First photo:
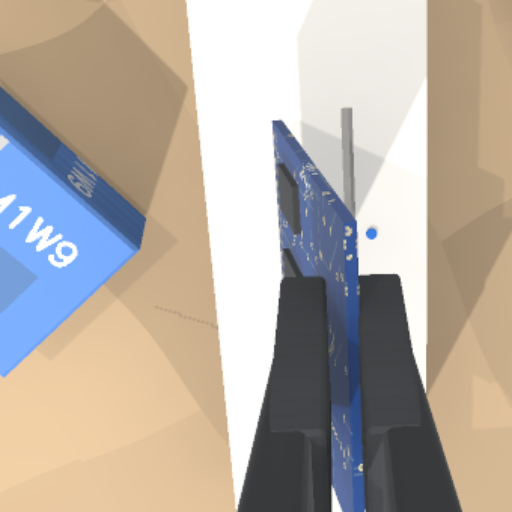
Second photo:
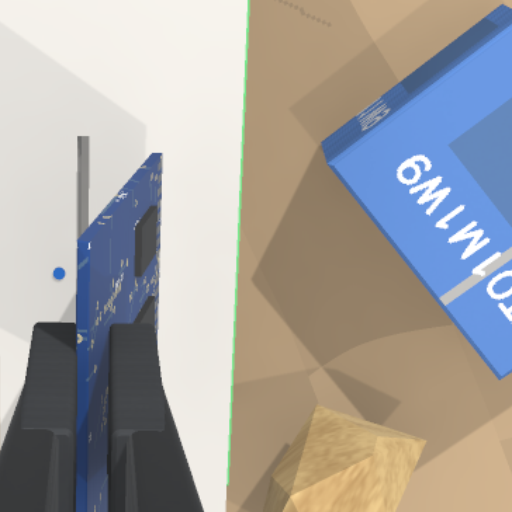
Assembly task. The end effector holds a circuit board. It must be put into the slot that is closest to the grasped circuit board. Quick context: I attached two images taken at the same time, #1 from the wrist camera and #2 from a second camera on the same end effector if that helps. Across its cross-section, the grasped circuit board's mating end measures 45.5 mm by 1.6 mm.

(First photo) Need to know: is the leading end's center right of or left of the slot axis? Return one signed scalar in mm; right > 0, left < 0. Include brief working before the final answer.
Leading end at (284, 251), slot at (350, 234)
Gap along the axis ≈ 7.9 mm
Pushed straight in, it lands at (282, 236)
Its miss has a component of 66.5 px left
Scale that way ≈ 5.58 px/mm
Offset = 66.5 / 5.58 = 11.9 mm
So: -11.9
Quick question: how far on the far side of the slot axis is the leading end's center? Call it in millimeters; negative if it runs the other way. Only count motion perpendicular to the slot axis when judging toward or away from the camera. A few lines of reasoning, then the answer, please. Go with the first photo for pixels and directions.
The first photo: leading end at (284, 251), slot at (350, 234)
The second photo: leading end at (154, 294), slot at (82, 273)
Let g be the gap along the axis, d the offset away from the first photo's camera, and s the offset to the right in the first photo
s ≈ -11.9 mm
In the first photo it looks -1.0 mm out along the axis: 0.35 g + 0.93 d + 0.09 s = -1.0
In the second photo it looks -1.1 mm out along the axis: 0.3 g - 0.81 d + 0.5 s = -1.1
Solving: g = 8.1 mm, d = -3.0 mm
So: -3.0
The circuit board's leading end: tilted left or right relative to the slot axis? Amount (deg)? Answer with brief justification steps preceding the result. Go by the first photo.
Leading end at (284, 251)
50 mm back along its center line: (350, 384)
If it were straight, that would be at (309, 390)
The difference has a component of 41.5 px right
At about 7.91 px/mm, that's 41.5 / 7.91 = 5.2 mm
Its rear end leans asin(5.2 / 50) = 6° that way, so its leading end points left
So: left, 6 deg
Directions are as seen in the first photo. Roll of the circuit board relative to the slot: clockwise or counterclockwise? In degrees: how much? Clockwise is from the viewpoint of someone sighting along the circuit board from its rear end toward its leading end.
0 deg
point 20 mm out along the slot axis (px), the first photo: (365, 275)
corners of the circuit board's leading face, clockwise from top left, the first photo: (271, 122), (281, 121), (296, 367), (287, 368)
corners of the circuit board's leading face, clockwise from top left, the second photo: (152, 154), (162, 155), (155, 425), (145, 424)
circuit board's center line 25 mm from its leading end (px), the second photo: (124, 346)
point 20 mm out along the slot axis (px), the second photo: (67, 311)
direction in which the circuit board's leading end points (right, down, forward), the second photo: [0.21, -0.30, 0.93]
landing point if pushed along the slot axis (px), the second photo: (156, 280)
